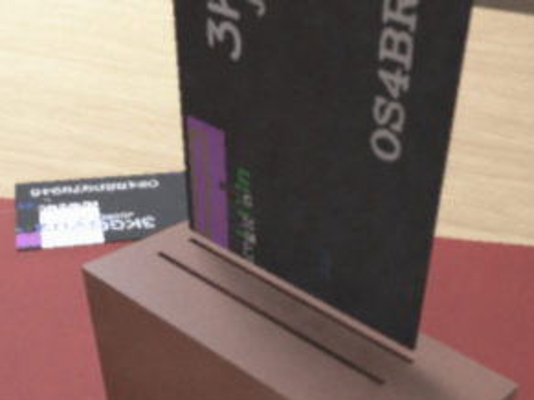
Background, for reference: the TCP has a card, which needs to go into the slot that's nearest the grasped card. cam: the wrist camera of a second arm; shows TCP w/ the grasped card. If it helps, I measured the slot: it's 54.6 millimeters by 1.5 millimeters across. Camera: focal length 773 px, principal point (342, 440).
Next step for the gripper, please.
It's lined up and straight, so slide it straight in.
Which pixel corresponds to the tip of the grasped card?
(292, 285)
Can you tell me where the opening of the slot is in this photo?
(291, 295)
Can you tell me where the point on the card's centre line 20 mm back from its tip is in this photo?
(295, 177)
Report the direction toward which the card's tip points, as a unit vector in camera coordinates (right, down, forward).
[-0.07, 0.72, 0.69]
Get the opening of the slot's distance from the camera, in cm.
14.1 cm
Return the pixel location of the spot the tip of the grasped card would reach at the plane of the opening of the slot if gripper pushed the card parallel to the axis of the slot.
(292, 295)
